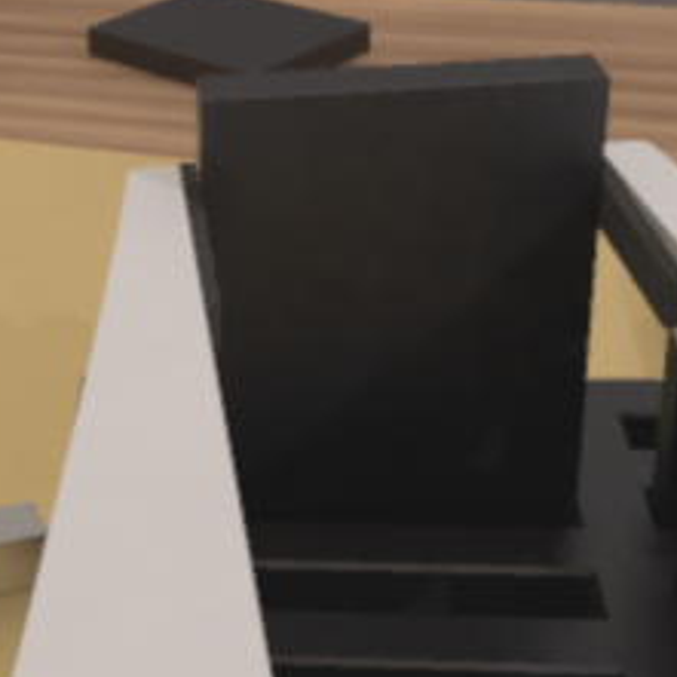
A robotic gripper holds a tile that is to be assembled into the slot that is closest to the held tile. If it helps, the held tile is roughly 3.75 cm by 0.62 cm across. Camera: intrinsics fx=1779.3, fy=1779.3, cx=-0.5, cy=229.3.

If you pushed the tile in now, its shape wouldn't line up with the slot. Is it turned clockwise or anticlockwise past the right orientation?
It's turned anticlockwise past it.
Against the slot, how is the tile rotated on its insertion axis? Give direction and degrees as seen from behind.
Anticlockwise 6.4°
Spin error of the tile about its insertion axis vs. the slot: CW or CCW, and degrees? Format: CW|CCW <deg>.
CCW 6.4
